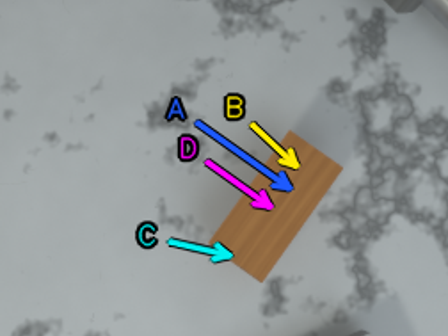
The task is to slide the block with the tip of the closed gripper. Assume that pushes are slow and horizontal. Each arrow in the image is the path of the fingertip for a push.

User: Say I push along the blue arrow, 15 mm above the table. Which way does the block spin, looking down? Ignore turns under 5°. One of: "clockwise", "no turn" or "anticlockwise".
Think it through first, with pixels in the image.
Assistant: The push goes from (197, 123) to (289, 187).
In the image, it goes mostly right.
The center of mass is at (274, 208).
The push's line passes above the center of mass.
Pushing right, above the center of mass, turns it clockwise.
Answer: clockwise
